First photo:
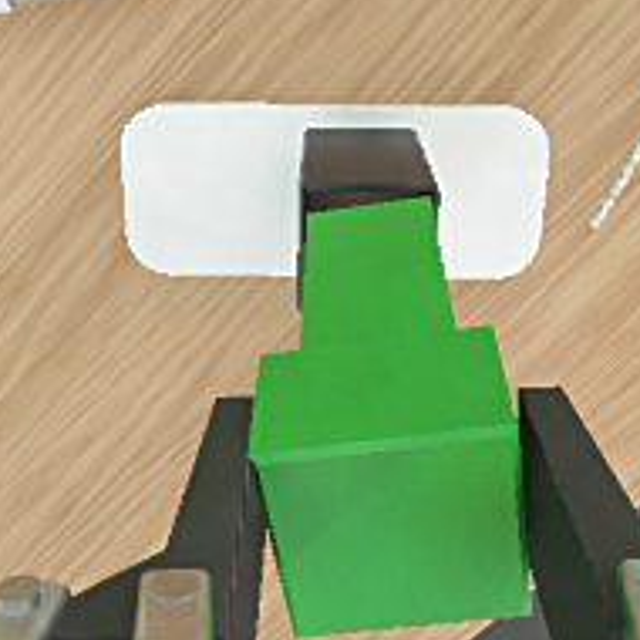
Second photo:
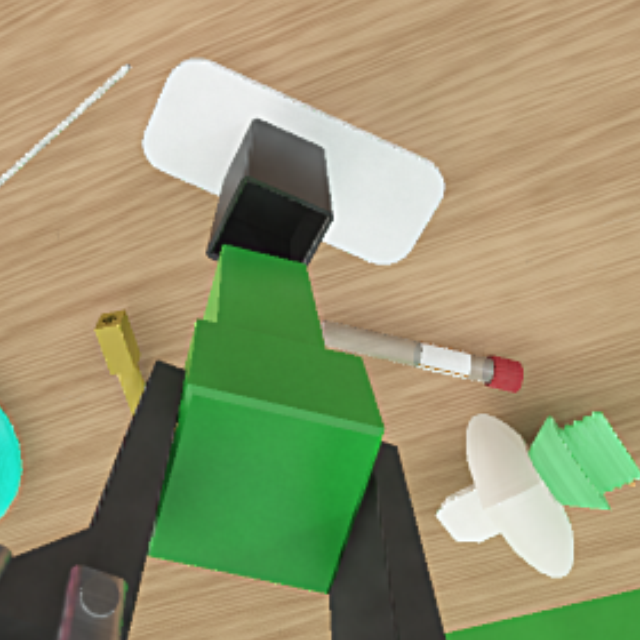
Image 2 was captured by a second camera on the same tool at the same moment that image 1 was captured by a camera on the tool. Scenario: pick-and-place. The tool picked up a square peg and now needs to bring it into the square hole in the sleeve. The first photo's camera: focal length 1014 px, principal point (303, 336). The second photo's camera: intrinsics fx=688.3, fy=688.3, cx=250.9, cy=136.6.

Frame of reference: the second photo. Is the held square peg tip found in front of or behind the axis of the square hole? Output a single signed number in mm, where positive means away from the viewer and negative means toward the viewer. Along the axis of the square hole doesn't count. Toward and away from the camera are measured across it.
5.9
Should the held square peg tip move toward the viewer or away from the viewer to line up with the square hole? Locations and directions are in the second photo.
toward
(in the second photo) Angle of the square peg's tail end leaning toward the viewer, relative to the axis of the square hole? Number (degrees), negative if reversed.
8
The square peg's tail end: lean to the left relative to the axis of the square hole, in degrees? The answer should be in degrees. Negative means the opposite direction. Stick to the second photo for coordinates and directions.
-3
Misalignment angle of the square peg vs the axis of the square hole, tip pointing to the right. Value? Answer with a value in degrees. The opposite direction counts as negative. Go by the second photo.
-3
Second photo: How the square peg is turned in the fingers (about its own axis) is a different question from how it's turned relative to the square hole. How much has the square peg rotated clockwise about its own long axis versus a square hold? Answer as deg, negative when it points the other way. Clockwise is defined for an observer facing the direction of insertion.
-7
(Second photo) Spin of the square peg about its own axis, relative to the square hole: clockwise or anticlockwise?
anticlockwise
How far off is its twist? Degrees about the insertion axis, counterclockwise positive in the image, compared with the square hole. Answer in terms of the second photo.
+10
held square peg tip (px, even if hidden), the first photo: (376, 257)
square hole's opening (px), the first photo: (367, 252)
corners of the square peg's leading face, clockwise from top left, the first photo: (314, 216), (424, 200), (436, 296), (331, 310)
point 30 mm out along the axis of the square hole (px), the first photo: (373, 303)
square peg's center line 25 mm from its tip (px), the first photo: (381, 323)
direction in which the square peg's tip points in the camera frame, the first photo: [0.03, -0.53, 0.85]
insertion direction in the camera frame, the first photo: [0.02, -0.40, 0.92]
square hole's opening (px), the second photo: (269, 235)
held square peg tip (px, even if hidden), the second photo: (253, 291)
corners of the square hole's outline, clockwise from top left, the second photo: (247, 181), (328, 217), (289, 286), (211, 253)
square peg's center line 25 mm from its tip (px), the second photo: (255, 335)
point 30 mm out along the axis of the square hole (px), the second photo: (265, 288)
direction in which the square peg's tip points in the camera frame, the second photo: [-0.01, -0.20, 0.98]
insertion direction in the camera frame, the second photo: [0.05, -0.33, 0.94]
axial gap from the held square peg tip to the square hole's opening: 22.4 mm
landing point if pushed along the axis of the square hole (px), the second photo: (257, 252)
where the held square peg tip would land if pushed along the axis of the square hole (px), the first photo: (371, 223)
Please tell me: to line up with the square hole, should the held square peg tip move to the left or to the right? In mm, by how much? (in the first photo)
1.8 mm left
